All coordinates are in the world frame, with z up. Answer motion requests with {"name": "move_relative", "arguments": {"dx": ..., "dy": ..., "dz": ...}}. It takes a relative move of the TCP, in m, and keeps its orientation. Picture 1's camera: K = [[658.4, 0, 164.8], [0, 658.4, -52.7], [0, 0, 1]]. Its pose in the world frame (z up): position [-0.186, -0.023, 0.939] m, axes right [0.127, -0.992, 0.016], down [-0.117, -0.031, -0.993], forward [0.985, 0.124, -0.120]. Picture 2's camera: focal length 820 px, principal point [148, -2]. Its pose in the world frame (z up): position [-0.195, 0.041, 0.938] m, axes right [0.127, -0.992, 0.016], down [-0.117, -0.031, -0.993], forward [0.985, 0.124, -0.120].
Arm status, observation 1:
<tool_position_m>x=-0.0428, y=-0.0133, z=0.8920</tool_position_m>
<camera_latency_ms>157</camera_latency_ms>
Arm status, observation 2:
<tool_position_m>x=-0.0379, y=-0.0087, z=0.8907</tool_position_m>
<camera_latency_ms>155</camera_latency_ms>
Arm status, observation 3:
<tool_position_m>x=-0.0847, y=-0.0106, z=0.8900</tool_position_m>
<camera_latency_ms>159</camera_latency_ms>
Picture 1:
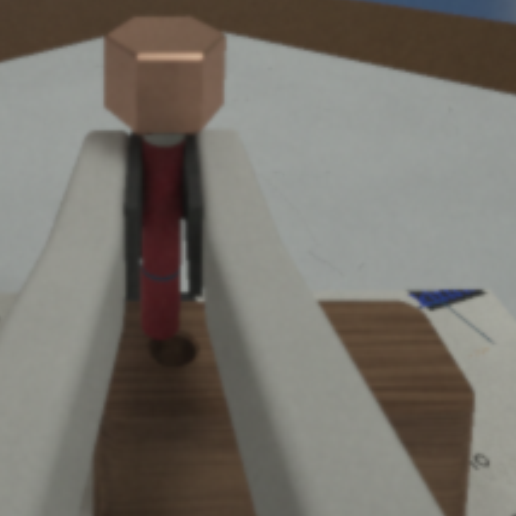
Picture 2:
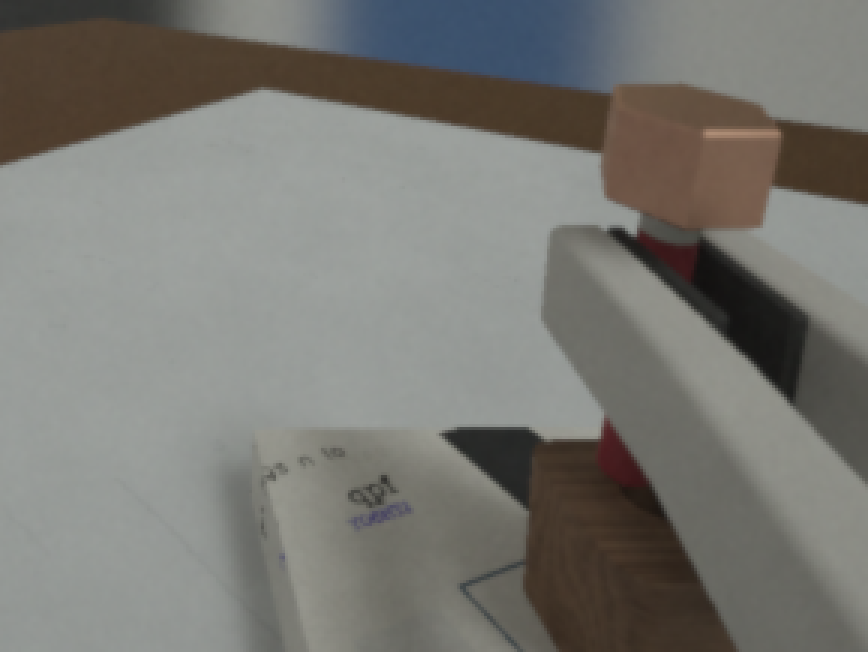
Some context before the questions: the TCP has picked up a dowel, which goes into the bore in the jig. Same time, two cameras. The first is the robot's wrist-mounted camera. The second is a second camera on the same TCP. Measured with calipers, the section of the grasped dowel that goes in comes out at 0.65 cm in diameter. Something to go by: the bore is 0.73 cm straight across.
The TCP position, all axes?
x=-0.0847, y=-0.0106, z=0.8900
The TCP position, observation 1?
x=-0.0428, y=-0.0133, z=0.8920
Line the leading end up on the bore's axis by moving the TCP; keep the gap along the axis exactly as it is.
{"name": "move_relative", "arguments": {"dx": -0.0036, "dy": -0.0027, "dz": 0.0000}}
